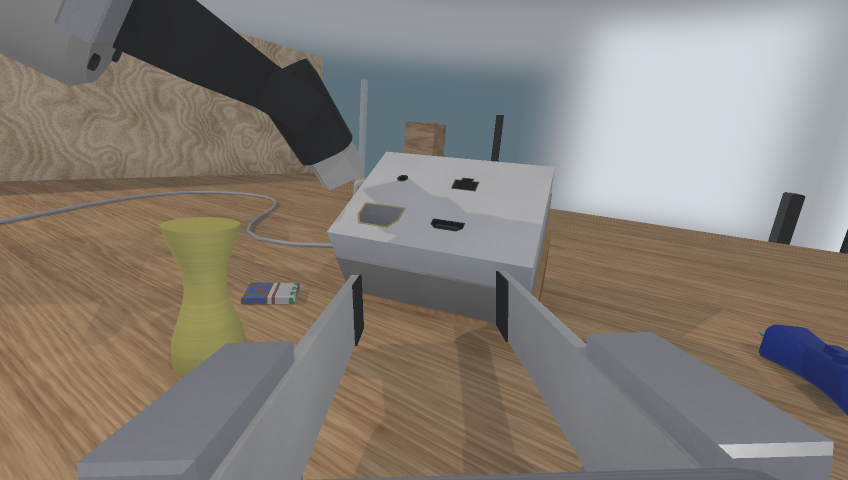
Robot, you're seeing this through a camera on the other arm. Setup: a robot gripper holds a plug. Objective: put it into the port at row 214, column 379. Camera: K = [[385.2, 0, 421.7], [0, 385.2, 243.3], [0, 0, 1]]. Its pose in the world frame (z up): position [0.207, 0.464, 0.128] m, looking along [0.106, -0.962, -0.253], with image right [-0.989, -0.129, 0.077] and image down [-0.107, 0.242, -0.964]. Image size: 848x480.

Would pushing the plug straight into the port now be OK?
No. Tilt the plug's rear end 13° to the right and 8° toward the viewer, pivoting on its tip. Twist it 29° clockwise, as seen from its rear end. Shift the plug 10.8 mm to the right and 4.0 mm toward the viewer. Then guide it straight in.
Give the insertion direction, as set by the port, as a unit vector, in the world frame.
[-0.12, -0.52, -0.85]
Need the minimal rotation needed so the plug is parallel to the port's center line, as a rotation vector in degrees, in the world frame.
[-2, -13, 8]
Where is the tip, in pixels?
(344, 177)
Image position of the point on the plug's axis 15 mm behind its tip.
(327, 149)
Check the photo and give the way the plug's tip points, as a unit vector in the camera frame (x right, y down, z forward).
[0.37, 0.71, 0.60]
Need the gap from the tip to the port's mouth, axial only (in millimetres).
23.4
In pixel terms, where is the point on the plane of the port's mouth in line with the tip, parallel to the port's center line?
(356, 216)
